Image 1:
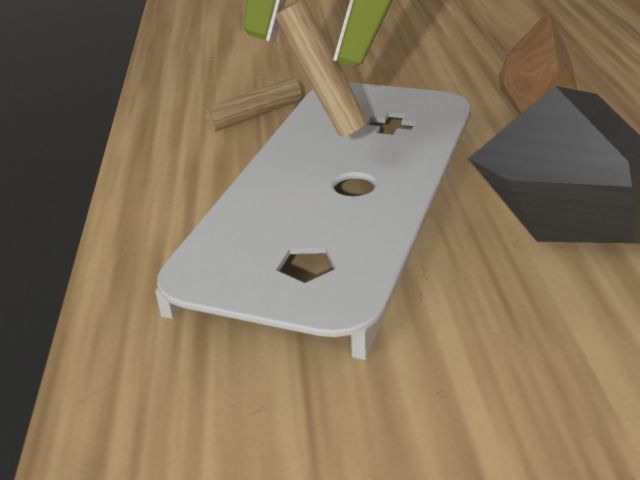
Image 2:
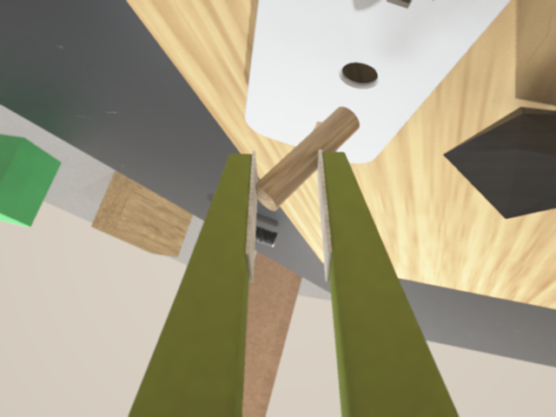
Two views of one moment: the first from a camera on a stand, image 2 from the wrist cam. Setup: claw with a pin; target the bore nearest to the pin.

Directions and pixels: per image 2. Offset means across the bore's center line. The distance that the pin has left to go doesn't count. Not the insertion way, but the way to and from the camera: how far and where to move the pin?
1.6 mm farther from the camera

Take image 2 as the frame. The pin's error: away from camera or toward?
Toward the camera.

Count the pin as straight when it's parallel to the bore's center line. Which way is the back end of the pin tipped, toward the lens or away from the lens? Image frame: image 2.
Toward the lens

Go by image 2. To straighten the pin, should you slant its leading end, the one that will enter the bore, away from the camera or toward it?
toward

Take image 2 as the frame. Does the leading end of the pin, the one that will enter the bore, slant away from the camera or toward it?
away

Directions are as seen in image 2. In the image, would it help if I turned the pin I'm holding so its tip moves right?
No
